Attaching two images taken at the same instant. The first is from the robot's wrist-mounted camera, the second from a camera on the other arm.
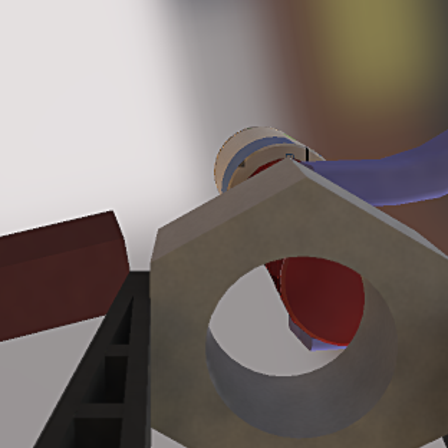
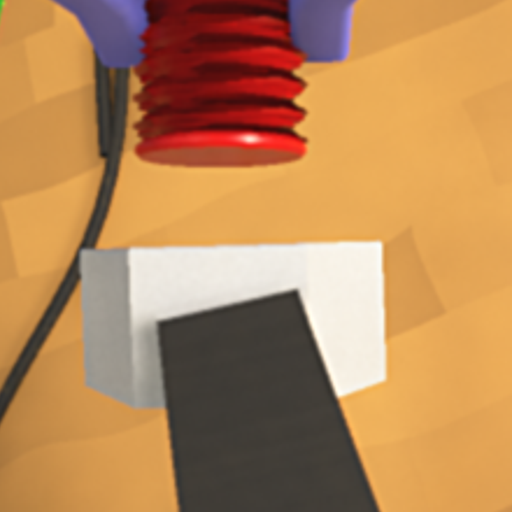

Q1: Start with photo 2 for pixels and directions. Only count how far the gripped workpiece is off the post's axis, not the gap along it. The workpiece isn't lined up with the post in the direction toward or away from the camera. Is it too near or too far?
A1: Too far
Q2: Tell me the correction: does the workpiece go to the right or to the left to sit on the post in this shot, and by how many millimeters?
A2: To the left, 1.0 millimeters
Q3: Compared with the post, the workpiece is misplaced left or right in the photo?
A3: Right
